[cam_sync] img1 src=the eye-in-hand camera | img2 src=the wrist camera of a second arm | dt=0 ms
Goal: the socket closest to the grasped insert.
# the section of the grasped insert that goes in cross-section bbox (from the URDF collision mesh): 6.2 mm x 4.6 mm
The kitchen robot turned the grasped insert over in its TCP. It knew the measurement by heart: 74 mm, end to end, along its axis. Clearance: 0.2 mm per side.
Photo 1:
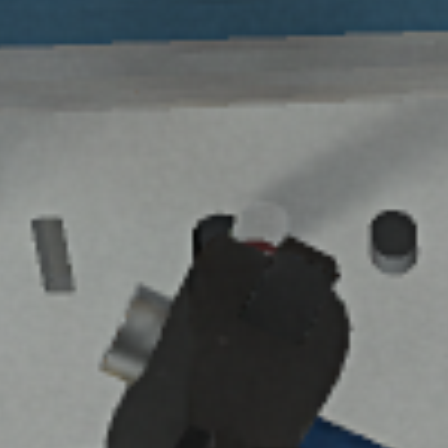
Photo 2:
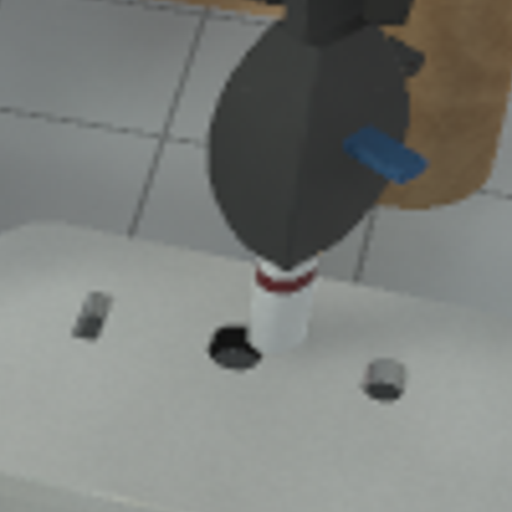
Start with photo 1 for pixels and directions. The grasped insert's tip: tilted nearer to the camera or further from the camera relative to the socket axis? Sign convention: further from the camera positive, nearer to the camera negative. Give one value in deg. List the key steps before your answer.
Tip at x=260, y=232
30 mm back along its center line: x=219, y=422
If it were straight, that would be at x=220, y=437
The difference has a component of 14.6 px nearer to the camera
At about 12.33 px/mm, that's 14.6 / 12.33 = 1.2 mm
Its back end leans asin(1.2 / 30) = 2° that way, so its tip points further from the camera
Answer: 2
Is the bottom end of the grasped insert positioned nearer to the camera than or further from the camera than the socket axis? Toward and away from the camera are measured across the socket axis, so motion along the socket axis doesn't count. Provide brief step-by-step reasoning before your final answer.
Photo 1: tip at x=260, y=232, socket at x=223, y=249
Photo 2: tip at x=276, y=336, socket at x=236, y=347
Let g be the gap along the axis, d the offset away from photo 1's camera, and s the offset to the right in photo 1
s ≈ 2.7 mm
In photo 1 it looks -2.1 mm out along the axis: 0.48 g + 0.88 d - 0.02 s = -2.1
In photo 2 it looks 1.5 mm out along the axis: 0.74 g - 0.61 d - 0.28 s = 1.5
Solving: g = 0.8 mm, d = -2.8 mm
Answer: nearer
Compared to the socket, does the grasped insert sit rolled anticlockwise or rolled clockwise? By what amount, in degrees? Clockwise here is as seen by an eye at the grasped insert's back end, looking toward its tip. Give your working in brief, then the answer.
Across its tip, its midline runs from x=235, y=220 to x=284, y=244
Matched to the socket, that would run from x=233, y=233 to x=287, y=231
So it's rolled about 31° clockwise
Answer: 31° clockwise
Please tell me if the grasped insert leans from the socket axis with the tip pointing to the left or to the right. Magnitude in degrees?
1° right
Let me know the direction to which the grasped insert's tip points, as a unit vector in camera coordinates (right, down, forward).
[-0.02, -0.47, 0.88]
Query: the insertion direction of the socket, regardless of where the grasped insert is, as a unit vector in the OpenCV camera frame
[-0.02, -0.51, 0.86]
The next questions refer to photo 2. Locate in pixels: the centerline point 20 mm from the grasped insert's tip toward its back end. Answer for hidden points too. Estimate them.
x=301, y=176
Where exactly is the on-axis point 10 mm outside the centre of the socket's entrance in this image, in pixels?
x=246, y=271
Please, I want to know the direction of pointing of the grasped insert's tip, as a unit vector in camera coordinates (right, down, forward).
[0.04, 0.76, 0.65]
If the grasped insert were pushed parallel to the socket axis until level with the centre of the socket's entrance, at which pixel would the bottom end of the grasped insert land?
x=275, y=342
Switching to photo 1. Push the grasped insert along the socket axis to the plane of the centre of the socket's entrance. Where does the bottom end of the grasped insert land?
x=261, y=228
